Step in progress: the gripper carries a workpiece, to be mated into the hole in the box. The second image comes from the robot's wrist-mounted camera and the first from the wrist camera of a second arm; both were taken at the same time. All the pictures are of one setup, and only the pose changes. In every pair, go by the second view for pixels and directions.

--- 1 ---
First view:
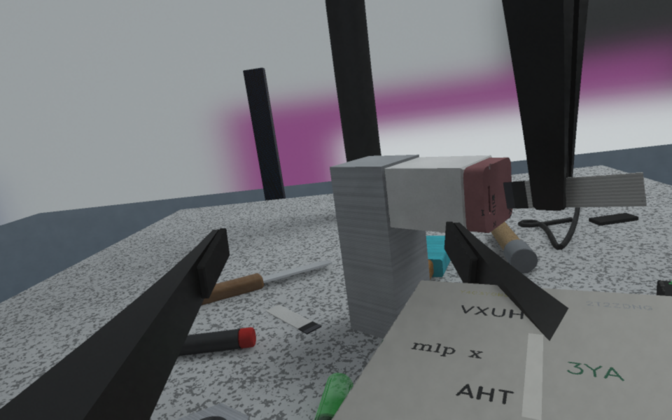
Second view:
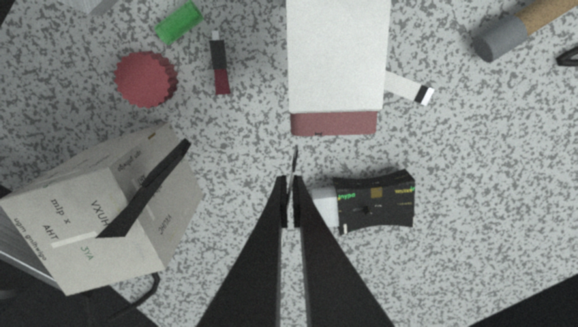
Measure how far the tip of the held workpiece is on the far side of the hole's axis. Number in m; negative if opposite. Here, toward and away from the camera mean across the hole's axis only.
-0.0035
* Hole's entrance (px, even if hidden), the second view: (304, 125)

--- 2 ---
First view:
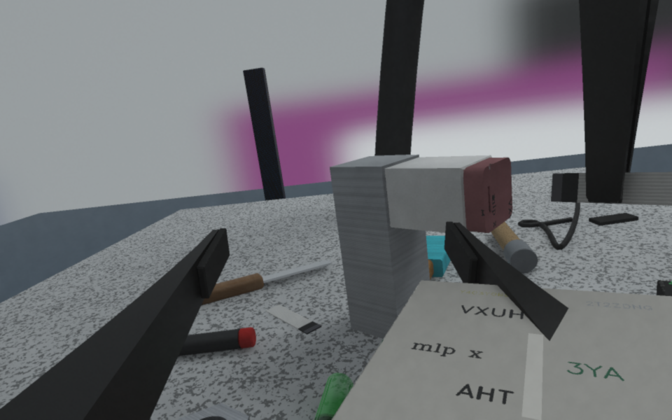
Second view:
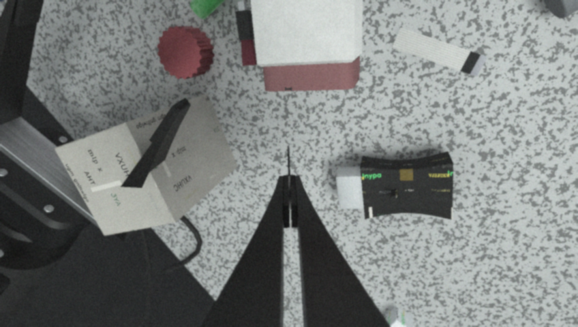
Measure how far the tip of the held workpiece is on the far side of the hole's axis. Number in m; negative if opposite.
-0.0063
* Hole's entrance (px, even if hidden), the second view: (288, 84)

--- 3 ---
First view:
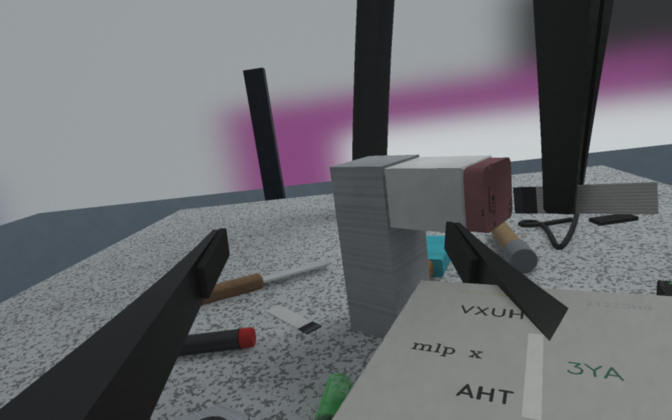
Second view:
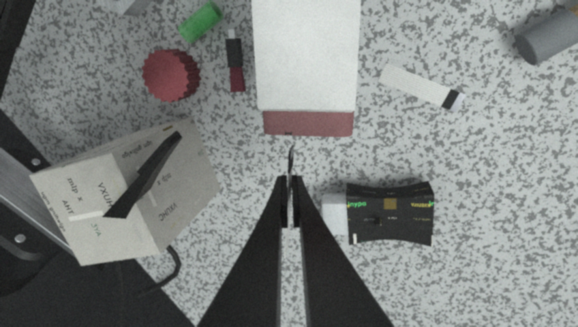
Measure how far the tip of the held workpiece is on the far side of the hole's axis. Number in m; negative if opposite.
-0.0001
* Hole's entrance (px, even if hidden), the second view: (285, 125)

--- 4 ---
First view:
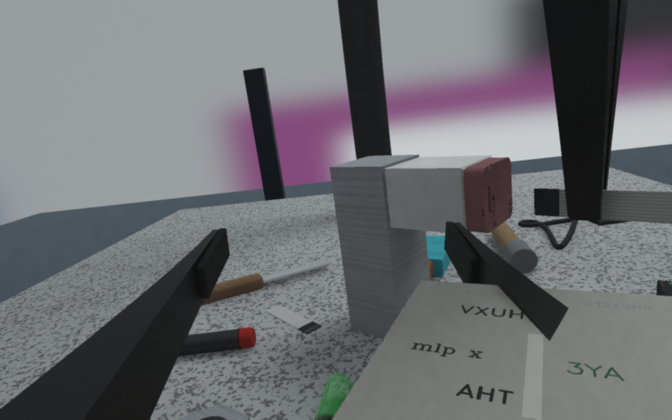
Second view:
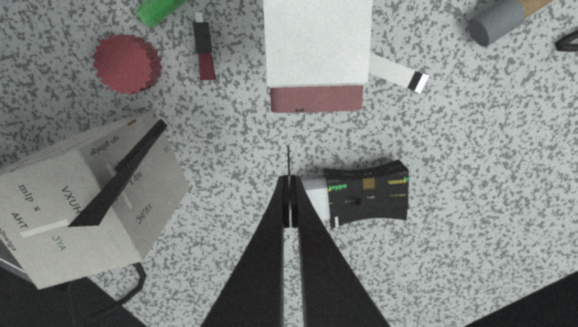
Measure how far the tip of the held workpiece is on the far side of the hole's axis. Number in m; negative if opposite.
0.0000
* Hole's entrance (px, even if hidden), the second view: (287, 104)
